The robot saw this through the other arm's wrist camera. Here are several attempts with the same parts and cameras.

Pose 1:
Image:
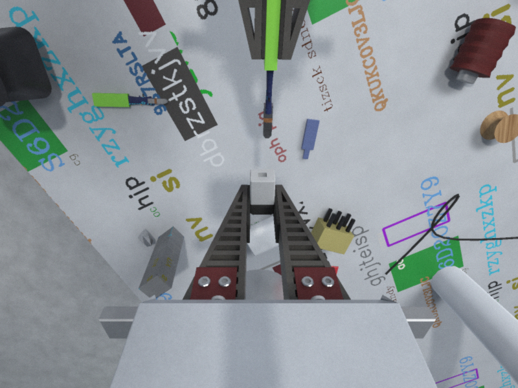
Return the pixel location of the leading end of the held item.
(267, 137)
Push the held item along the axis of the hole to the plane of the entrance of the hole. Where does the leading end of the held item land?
(265, 174)
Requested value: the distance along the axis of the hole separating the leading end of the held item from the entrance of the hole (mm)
21.9

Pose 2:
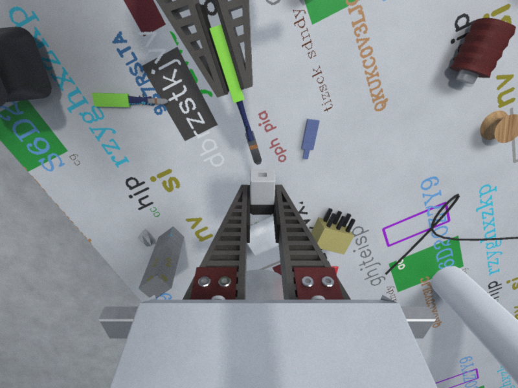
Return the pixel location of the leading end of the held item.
(258, 163)
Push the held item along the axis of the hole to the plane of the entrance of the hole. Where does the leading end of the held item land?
(258, 177)
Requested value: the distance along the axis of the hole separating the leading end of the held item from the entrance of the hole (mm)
8.1

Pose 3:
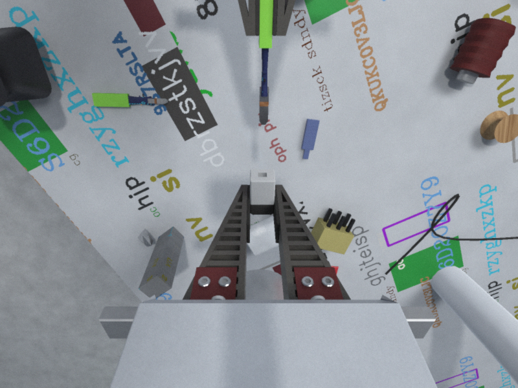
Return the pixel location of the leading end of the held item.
(263, 124)
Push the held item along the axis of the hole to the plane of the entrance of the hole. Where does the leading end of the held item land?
(262, 174)
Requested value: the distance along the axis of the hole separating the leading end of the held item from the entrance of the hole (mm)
29.0

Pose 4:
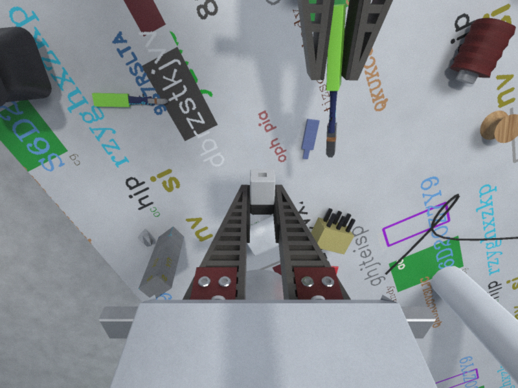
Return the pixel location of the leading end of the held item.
(330, 156)
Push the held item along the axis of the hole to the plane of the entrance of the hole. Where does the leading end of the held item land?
(326, 178)
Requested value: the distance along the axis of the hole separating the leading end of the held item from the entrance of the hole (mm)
13.3

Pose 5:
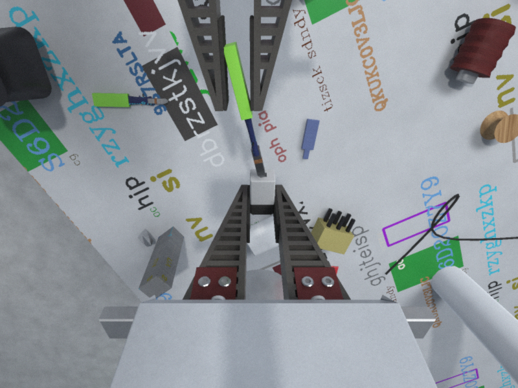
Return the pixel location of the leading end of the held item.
(262, 176)
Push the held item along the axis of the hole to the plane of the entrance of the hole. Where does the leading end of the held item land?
(262, 177)
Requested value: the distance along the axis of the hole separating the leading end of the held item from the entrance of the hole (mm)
0.8

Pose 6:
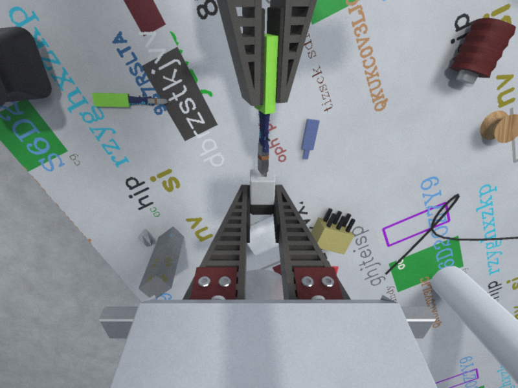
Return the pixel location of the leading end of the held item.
(262, 174)
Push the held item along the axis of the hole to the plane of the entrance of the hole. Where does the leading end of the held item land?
(262, 178)
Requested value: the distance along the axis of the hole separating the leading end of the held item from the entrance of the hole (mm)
2.8

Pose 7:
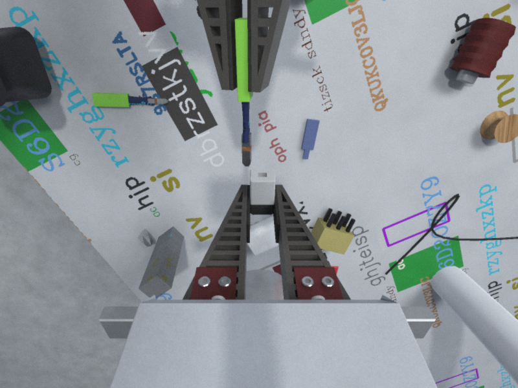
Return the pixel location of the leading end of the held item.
(247, 165)
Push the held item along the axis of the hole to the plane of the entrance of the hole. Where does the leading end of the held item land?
(247, 179)
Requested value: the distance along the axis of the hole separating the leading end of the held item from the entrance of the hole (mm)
8.5

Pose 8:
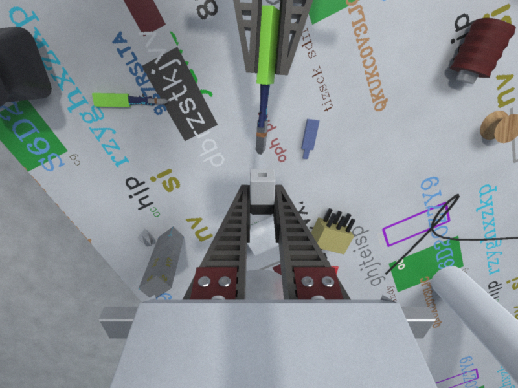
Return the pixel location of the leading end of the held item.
(260, 153)
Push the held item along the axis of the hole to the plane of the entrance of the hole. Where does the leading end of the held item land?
(259, 174)
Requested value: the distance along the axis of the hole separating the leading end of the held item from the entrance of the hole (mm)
12.7
